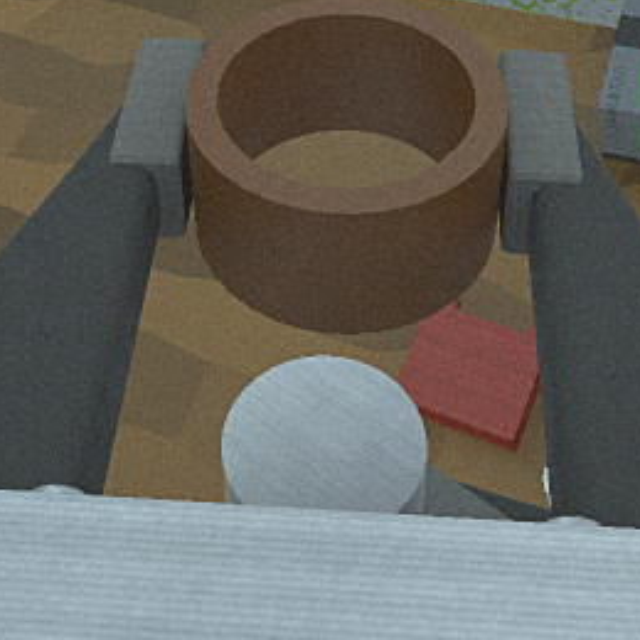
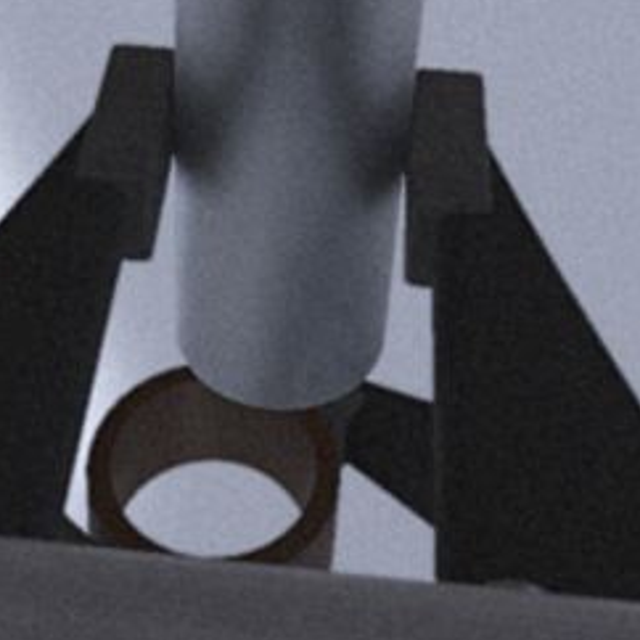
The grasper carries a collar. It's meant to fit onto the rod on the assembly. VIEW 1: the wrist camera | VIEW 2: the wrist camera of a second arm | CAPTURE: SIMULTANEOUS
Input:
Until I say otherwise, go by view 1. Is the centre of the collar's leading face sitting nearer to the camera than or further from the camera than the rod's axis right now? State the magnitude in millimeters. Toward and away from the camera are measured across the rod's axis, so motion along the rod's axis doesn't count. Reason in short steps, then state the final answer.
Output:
View 1: leading end at (345, 213), rod at (323, 441)
View 2: leading end at (213, 462), rod at (280, 322)
Let g be the gap along the axis, d the offset away from view 1's camera, and s the offset to the right in view 1
s ≈ 2.4 mm
In view 1 it looks 22.9 mm out along the axis: 0.56 g + 0.83 d - 0.01 s = 22.9
In view 2 it looks 17.4 mm out along the axis: 0.67 g - 0.49 d + 0.56 s = 17.4
Solving: g = 29.6 mm, d = 7.7 mm
Answer: 7.7 mm further

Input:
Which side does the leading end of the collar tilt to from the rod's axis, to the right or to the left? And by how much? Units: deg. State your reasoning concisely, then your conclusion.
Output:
Leading end at (345, 213)
10 mm back along its center line: (345, 145)
If it were straight, that would be at (345, 145)
The difference has a component of 0.0 px to the right
At about 9.68 px/mm, that's 0.0 / 9.68 = 0.0 mm
Its tail end leans asin(0.0 / 10) = 0° that way
Answer: 0°
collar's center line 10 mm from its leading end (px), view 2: (212, 512)
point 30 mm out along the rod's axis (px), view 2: (270, 490)
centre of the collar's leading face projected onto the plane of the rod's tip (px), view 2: (217, 296)
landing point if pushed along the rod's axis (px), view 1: (343, 385)

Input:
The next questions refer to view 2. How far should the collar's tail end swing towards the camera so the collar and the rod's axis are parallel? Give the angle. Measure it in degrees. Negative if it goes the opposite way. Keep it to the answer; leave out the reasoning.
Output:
0
